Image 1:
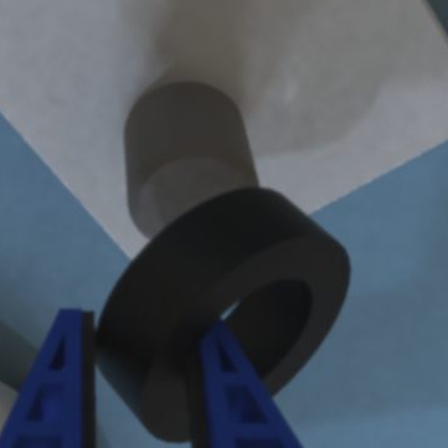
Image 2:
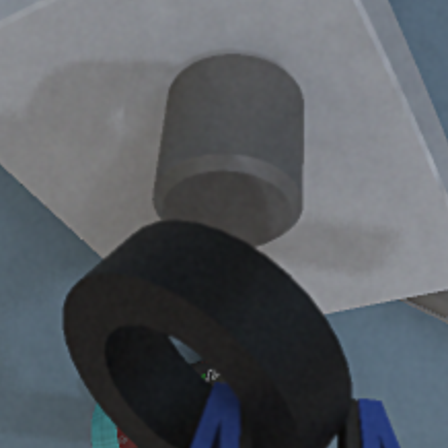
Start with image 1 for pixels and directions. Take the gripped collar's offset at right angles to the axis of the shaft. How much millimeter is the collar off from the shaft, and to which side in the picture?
1 mm to the left
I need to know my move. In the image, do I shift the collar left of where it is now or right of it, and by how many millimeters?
Right of it, 1 mm
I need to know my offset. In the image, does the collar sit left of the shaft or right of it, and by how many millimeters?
Left of it, 1 mm
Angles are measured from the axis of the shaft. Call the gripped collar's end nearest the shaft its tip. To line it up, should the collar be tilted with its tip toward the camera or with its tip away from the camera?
Tilt it 14° with its tip away from the camera.
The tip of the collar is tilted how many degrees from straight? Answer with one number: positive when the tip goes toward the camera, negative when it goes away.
+14°
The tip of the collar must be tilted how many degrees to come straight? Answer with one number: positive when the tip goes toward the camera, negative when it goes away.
-14°
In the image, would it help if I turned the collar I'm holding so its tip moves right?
Yes
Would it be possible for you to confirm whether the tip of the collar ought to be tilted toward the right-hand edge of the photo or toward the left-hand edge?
It ought to be tilted toward the right-hand edge.
